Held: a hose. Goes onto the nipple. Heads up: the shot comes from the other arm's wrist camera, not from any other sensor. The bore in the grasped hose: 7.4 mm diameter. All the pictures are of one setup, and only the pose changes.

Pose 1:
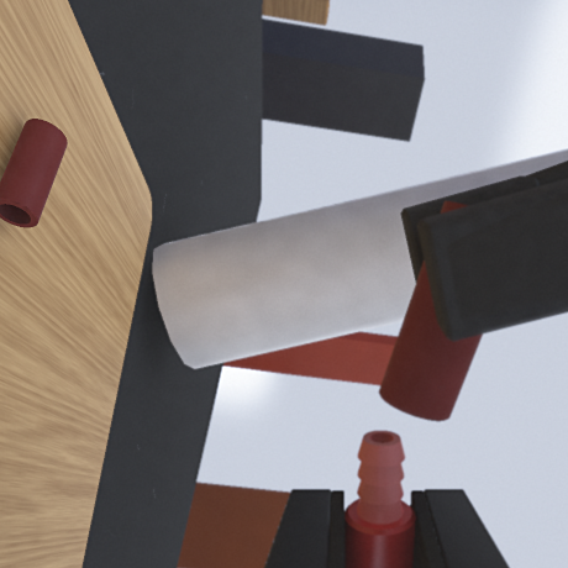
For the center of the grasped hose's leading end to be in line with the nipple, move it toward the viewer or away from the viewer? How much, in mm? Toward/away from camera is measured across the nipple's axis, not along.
Toward, 0.6 mm
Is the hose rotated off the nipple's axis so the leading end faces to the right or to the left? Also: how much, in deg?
Left, 17 deg
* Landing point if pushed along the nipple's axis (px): x=412, y=437

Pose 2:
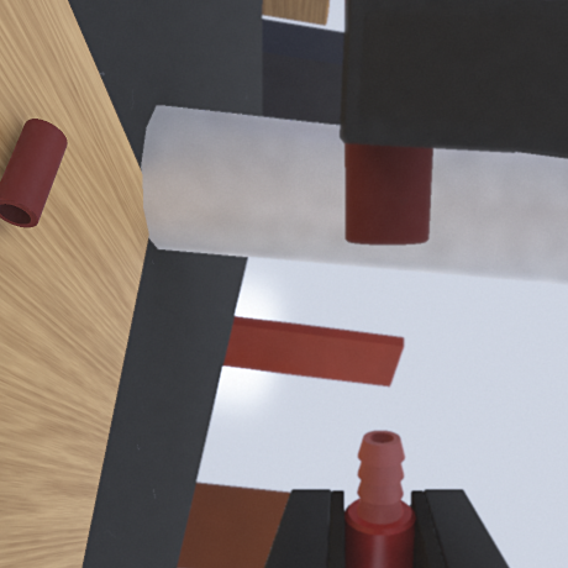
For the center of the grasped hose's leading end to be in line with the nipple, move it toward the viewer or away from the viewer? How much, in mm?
Toward, 0.2 mm
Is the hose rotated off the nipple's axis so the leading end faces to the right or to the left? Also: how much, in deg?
0 deg
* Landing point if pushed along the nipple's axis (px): x=381, y=437

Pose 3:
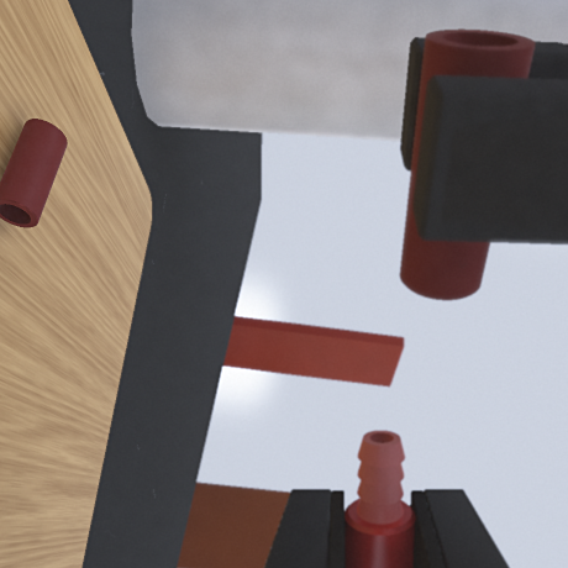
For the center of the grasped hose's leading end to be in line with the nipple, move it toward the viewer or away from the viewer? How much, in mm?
Toward, 1.4 mm
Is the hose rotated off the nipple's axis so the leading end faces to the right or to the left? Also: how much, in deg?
Left, 4 deg
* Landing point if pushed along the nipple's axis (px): x=430, y=436

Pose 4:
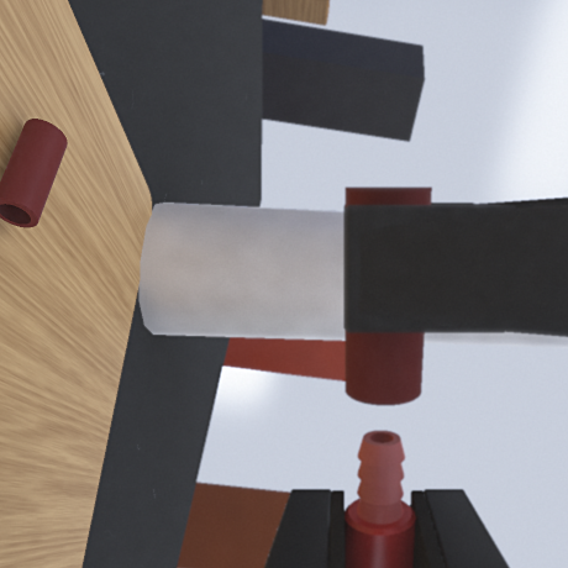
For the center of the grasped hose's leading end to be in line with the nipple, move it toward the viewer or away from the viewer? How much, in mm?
0.0 mm
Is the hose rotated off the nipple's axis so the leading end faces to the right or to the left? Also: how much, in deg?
0 deg
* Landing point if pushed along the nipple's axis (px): x=381, y=437
